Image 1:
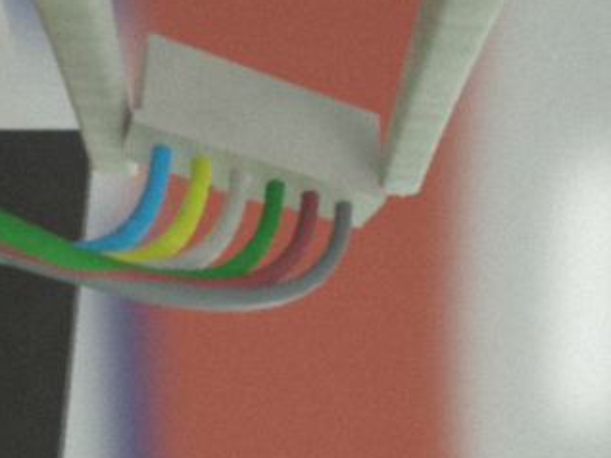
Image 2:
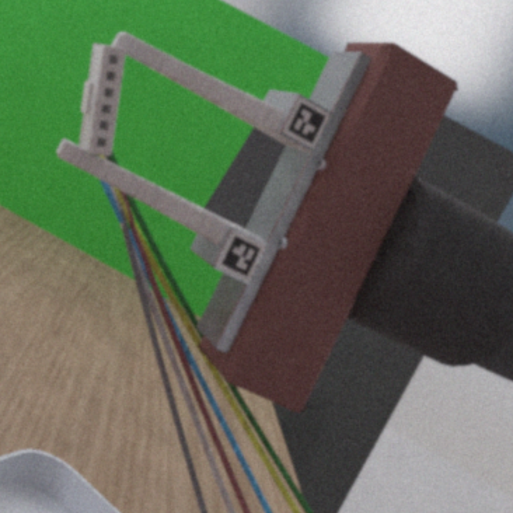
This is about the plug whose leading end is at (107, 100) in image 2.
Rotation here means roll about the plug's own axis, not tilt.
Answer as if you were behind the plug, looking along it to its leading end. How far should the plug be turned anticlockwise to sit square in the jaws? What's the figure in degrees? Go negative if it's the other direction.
20
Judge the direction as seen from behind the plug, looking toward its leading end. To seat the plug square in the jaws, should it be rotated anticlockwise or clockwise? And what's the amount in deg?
Anticlockwise, 20°
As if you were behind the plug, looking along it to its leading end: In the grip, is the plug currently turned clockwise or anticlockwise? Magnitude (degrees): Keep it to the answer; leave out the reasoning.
Clockwise, 20°
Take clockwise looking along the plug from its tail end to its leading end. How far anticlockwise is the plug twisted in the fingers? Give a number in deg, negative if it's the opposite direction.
-20
